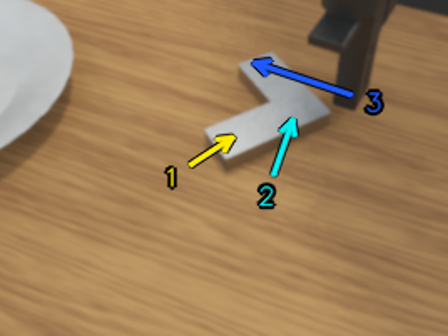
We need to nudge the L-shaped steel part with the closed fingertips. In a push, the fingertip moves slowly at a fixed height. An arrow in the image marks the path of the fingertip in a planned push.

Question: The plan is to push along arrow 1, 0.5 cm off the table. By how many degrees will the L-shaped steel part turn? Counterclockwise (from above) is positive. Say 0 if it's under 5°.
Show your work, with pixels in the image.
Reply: The push goes from [191, 164] to [232, 137].
In the image, it goes mostly right.
The center of mass is at [269, 110].
The push's line passes through the center of mass.
Pushing right, through the center of mass, slides it with almost no turn.
Answer: 0
